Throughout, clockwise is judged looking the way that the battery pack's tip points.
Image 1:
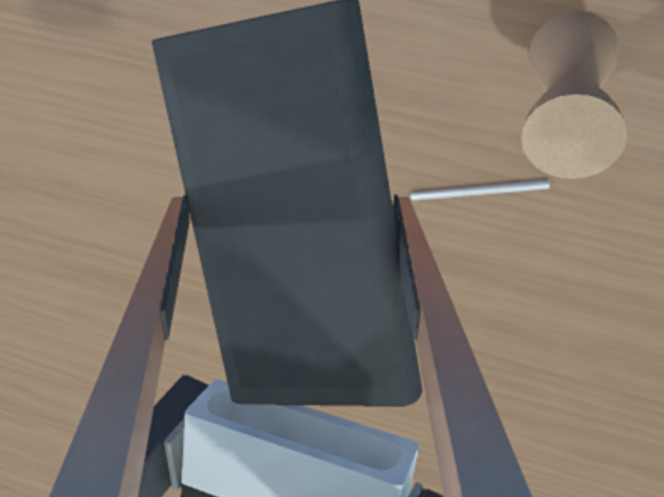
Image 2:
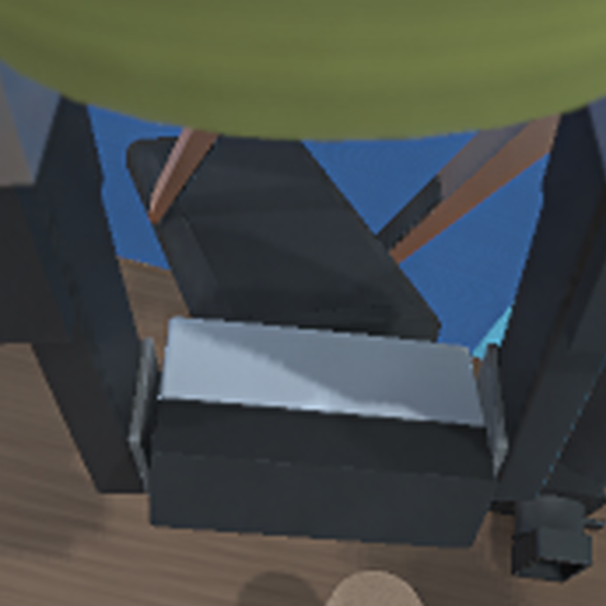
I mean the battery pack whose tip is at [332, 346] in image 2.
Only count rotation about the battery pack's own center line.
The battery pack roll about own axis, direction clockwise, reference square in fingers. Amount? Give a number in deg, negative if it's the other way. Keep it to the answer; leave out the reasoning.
23
